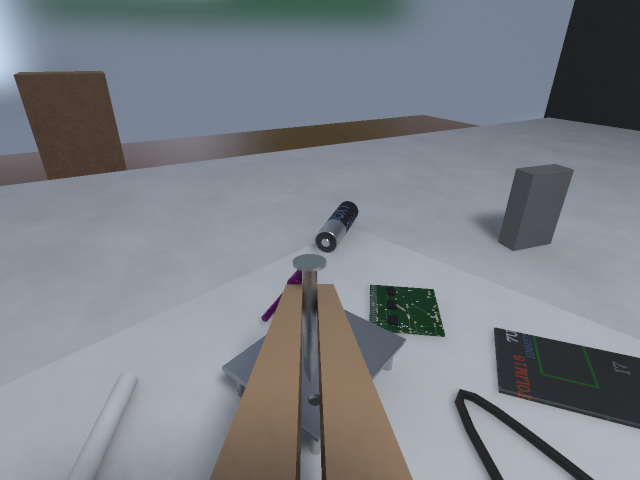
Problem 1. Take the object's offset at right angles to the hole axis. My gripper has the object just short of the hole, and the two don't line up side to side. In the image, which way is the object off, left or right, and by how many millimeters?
Left, 1.8 mm
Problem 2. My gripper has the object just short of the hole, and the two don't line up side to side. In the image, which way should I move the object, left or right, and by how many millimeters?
Right, 1.8 mm
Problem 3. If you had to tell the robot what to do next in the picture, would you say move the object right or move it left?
I'd say move it right.
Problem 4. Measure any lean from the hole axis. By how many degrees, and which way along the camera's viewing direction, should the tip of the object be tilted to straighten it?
4° away from the camera
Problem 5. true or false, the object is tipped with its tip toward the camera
true
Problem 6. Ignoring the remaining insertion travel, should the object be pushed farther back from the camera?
Yes.
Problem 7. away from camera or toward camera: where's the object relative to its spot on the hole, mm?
toward camera, 1.0 mm
